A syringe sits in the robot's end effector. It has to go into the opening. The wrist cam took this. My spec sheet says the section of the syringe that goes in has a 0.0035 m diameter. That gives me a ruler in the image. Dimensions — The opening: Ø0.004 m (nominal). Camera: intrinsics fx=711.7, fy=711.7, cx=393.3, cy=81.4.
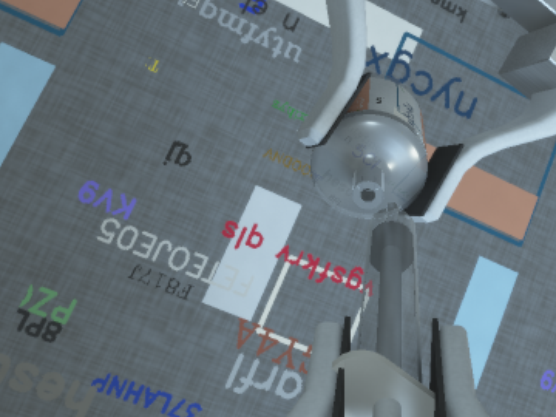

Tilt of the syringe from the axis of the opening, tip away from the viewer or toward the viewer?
Away
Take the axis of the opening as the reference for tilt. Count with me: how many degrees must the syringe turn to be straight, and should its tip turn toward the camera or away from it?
5 degrees, toward the camera.
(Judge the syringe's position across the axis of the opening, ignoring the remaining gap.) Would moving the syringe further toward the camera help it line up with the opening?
No
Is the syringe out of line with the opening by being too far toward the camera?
Yes
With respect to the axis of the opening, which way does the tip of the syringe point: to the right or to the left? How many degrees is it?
Right, 1°
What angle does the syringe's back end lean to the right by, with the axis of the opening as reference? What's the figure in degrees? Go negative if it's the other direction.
-1
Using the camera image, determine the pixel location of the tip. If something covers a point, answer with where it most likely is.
[392, 207]
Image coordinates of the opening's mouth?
[367, 195]
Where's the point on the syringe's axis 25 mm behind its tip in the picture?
[391, 257]
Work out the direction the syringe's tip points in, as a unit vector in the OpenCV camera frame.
[0.01, -0.26, 0.96]
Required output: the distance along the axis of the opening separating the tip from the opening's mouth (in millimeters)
12 mm
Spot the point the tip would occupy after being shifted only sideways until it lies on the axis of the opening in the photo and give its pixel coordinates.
[366, 219]
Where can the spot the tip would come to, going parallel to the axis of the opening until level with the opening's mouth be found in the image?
[392, 183]
